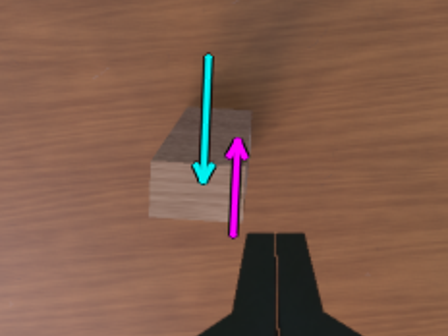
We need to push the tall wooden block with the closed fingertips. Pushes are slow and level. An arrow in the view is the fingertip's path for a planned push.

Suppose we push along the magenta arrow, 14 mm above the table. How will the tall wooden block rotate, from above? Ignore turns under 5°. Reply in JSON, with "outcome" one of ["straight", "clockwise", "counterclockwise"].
{"outcome": "counterclockwise"}
